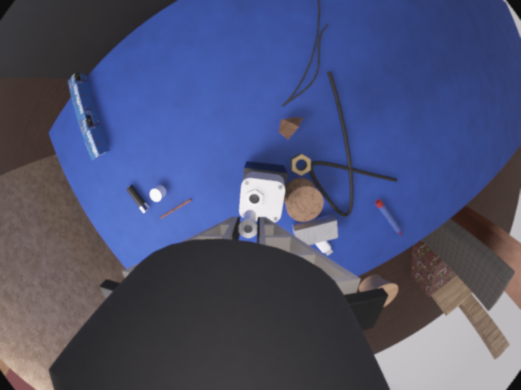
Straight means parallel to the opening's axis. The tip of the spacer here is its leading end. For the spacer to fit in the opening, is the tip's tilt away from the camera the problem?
Yes
